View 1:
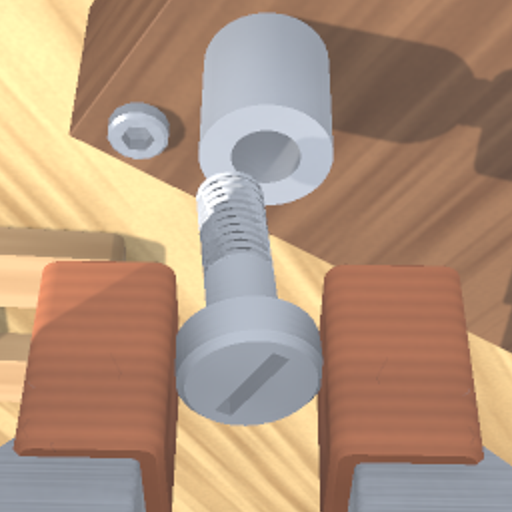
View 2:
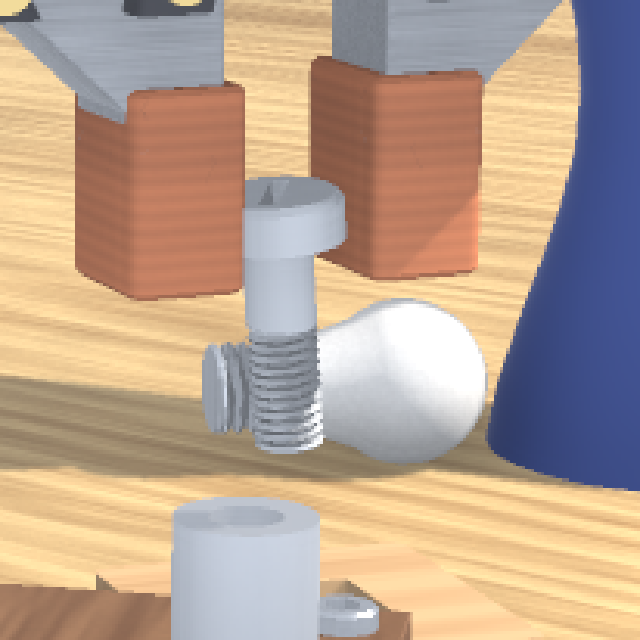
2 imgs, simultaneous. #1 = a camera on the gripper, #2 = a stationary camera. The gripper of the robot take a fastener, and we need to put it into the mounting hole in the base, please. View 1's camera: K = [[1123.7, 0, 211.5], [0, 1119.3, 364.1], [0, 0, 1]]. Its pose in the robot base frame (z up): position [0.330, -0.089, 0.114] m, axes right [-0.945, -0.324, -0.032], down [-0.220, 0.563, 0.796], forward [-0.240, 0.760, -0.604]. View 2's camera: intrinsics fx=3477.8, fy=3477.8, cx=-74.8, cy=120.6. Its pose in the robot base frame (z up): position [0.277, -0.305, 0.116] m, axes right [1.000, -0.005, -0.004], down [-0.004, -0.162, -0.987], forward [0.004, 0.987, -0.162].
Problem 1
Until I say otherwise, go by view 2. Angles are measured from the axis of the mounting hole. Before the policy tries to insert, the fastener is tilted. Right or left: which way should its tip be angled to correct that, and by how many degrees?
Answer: Left, 4.0 degrees

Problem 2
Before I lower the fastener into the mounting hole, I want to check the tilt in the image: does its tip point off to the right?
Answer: Yes

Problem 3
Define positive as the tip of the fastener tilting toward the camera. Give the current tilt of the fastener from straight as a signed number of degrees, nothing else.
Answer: -4.8

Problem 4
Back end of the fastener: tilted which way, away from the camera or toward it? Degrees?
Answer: Toward the camera, 4.8°
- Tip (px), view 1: [229, 194]
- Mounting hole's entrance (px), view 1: [265, 157]
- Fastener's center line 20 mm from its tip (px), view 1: [249, 369]
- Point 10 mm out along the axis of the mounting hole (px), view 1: [265, 235]
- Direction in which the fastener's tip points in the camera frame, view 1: [-0.07, -0.77, 0.64]
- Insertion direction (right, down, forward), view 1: [0.03, -0.80, 0.60]
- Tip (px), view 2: [288, 442]
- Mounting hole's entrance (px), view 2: [246, 516]
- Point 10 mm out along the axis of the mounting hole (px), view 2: [247, 399]
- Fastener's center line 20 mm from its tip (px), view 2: [275, 211]
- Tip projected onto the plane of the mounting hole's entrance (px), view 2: [287, 516]
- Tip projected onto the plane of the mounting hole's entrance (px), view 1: [231, 145]

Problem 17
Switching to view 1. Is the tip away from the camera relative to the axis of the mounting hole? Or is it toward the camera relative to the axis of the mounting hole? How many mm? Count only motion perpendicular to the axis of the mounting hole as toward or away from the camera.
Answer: Toward, 1 mm
